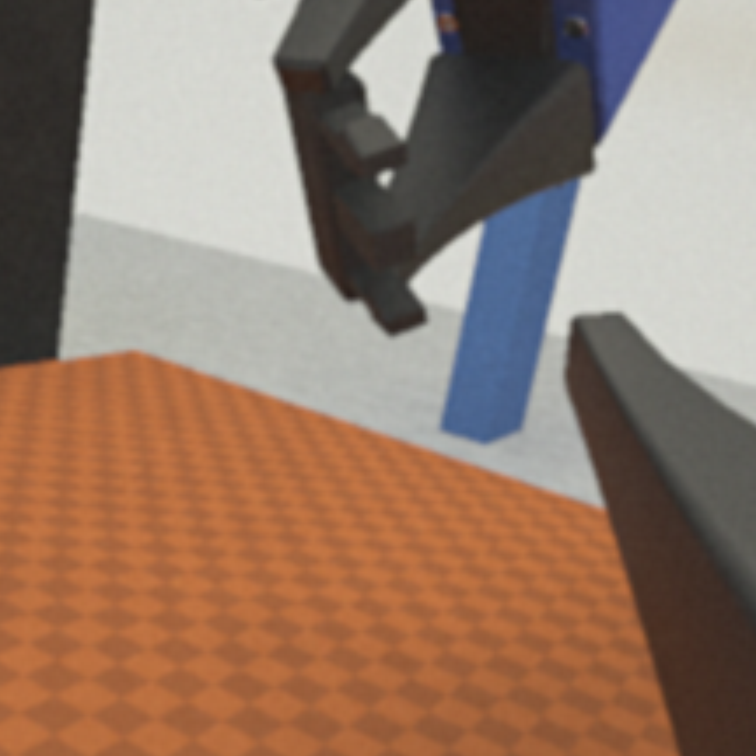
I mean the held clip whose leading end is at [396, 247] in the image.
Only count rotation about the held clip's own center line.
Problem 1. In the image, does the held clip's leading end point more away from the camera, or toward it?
toward
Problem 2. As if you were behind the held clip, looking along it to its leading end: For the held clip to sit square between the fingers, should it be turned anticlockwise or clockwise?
clockwise
